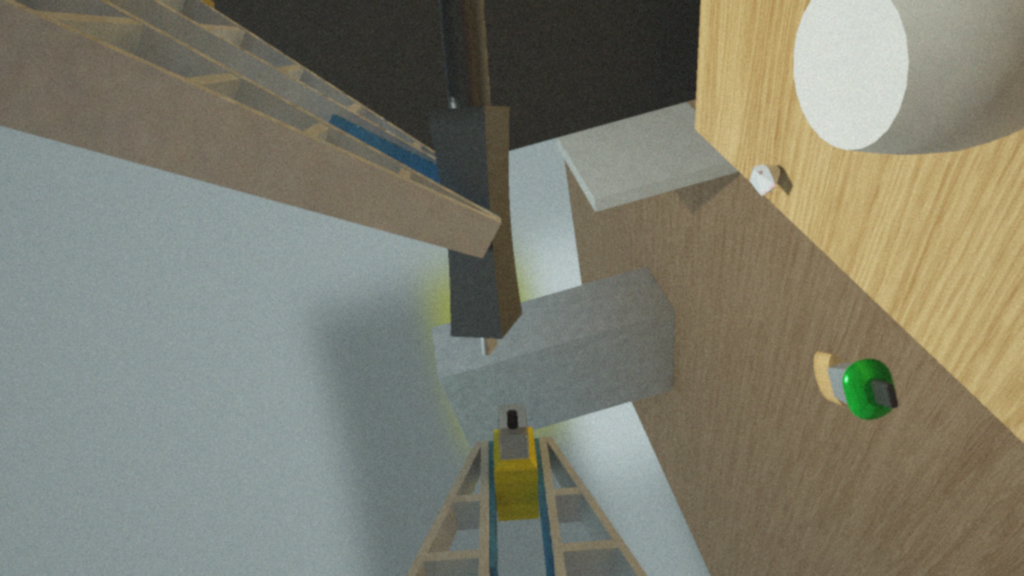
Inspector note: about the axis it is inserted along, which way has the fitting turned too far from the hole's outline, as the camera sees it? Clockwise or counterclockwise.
clockwise
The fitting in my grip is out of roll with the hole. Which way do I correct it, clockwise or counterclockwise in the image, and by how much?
Counterclockwise, by 18°.
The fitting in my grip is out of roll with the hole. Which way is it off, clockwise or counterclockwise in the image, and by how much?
Clockwise, by 18°.
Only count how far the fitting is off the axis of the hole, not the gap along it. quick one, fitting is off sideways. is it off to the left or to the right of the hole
to the left
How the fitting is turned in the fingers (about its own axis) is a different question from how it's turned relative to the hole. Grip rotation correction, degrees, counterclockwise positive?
+21°
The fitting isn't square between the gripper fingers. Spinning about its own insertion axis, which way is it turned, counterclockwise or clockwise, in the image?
clockwise
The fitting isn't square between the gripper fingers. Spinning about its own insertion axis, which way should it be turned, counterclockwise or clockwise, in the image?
counterclockwise
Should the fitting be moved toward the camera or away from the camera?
away from the camera
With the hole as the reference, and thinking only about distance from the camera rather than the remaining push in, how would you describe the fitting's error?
Closer to the camera than the target
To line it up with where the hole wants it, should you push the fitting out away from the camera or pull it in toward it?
Push out
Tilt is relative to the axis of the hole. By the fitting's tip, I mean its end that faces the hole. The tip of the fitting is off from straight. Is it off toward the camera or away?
toward
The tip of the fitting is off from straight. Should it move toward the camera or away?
away
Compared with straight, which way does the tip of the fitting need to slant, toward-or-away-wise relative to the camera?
Away from the camera
